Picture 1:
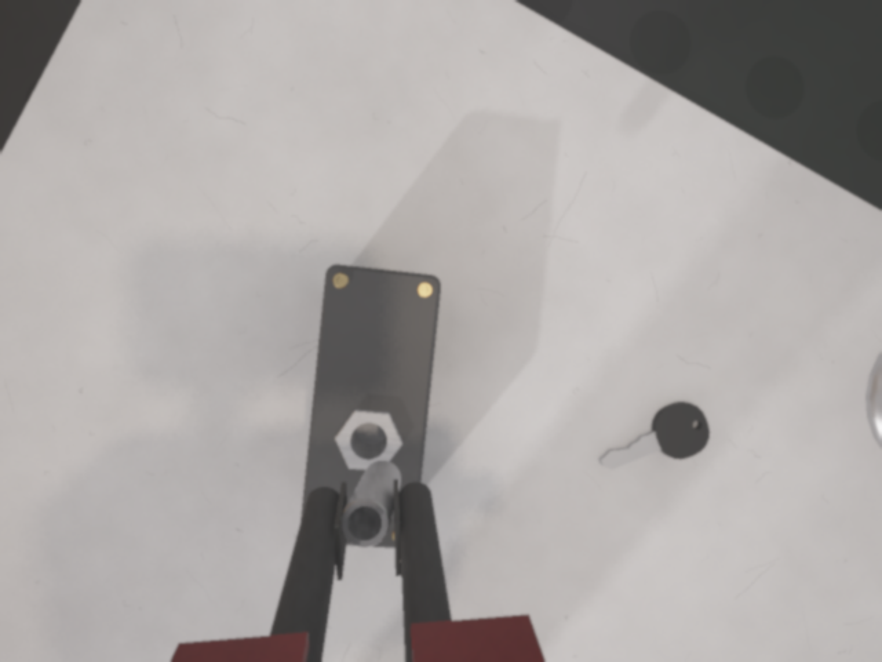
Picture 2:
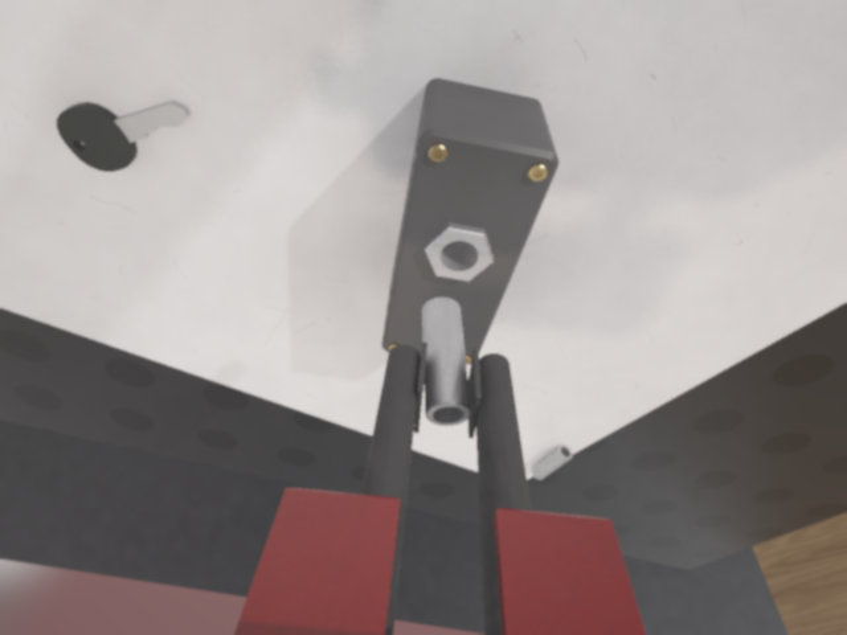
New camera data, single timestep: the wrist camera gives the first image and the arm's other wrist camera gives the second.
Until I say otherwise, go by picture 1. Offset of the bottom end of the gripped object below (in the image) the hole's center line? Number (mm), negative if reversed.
3.6
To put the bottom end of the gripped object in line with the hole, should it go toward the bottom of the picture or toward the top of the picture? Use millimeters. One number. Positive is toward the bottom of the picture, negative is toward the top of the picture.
-3.6
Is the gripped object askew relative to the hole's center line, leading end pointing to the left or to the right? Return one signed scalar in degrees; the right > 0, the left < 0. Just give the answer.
4
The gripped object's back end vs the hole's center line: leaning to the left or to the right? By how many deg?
4 degrees left
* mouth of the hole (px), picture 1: [368, 441]
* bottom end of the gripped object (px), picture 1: [382, 479]
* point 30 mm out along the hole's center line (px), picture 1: [361, 468]
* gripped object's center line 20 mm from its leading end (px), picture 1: [372, 504]
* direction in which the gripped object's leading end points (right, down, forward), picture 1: [-0.01, 0.01, 1.00]
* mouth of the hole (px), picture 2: [459, 256]
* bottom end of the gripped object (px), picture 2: [441, 310]
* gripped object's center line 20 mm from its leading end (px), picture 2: [445, 372]
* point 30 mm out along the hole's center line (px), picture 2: [459, 326]
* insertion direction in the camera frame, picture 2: [0.05, -0.72, 0.70]
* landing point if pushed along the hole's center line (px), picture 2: [443, 245]
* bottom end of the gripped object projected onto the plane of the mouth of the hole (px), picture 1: [385, 451]
